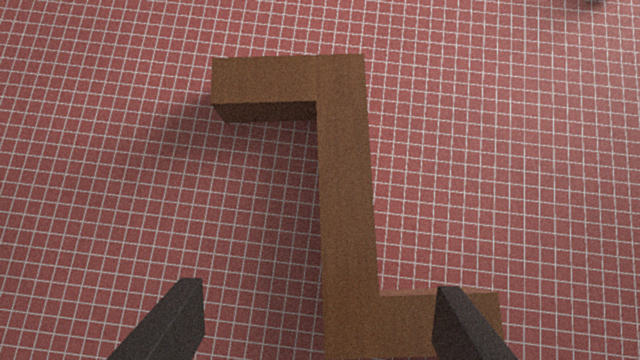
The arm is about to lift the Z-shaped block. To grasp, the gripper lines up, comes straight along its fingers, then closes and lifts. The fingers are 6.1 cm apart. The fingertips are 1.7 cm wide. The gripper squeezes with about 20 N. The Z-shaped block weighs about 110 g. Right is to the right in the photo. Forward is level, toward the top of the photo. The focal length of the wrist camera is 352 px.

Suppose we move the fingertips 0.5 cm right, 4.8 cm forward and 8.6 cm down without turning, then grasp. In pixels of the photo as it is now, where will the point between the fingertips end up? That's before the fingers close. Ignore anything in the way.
[329, 190]

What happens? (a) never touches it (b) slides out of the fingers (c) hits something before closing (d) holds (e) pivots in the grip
d
